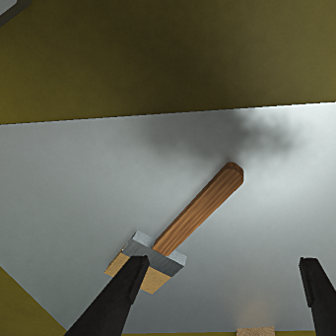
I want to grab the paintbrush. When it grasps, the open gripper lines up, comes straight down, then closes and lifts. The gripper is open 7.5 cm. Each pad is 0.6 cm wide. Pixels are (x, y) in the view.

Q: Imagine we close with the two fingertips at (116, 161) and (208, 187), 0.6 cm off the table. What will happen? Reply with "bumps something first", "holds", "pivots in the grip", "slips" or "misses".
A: bumps something first
